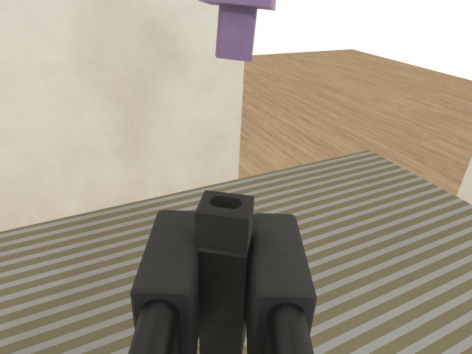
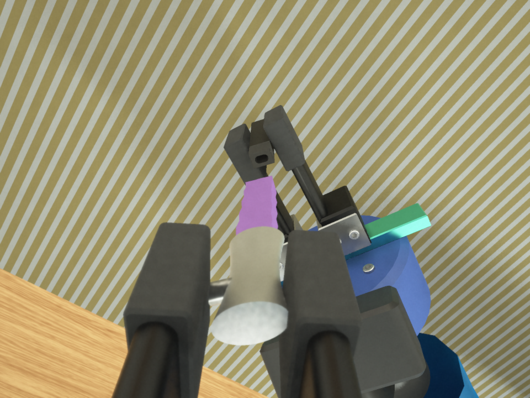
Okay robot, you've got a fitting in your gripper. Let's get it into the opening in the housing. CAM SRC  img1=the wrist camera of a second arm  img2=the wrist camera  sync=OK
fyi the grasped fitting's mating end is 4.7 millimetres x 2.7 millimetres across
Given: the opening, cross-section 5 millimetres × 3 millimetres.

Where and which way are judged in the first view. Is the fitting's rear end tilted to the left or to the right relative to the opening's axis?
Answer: Right
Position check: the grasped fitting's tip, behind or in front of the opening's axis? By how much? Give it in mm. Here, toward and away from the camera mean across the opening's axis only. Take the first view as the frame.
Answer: Behind, 1 mm
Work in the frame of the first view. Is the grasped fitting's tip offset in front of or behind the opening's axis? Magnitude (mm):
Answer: Behind, 1 mm
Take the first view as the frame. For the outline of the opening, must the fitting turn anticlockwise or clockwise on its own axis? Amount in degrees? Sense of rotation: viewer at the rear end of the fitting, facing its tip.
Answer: Anticlockwise, 2°
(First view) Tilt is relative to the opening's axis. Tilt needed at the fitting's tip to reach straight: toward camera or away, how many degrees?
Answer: Away, 9°
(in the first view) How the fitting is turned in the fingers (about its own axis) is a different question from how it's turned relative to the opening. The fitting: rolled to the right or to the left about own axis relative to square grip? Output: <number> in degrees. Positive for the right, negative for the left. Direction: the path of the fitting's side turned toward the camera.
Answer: 19
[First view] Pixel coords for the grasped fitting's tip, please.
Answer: [233, 59]
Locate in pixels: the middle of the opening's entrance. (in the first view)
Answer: [225, 202]
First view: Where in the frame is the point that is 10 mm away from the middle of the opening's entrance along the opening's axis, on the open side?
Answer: [226, 142]
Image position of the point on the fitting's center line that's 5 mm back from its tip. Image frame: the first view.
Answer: [237, 15]
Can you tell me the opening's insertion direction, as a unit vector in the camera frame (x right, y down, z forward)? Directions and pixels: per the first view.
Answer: [-0.03, 0.86, 0.52]
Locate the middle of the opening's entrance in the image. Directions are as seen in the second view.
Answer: [261, 158]
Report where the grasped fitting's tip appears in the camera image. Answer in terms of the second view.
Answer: [261, 182]
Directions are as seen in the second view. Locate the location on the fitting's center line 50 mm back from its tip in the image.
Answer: [256, 250]
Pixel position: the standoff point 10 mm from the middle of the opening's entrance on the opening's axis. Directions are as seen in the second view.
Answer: [261, 170]
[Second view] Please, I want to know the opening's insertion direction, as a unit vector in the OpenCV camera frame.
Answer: [0.00, -0.48, 0.88]
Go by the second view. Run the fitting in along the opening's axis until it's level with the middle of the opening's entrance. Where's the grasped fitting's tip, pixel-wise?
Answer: [262, 156]
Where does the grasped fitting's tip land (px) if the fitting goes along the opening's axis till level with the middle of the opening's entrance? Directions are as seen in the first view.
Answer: [230, 198]
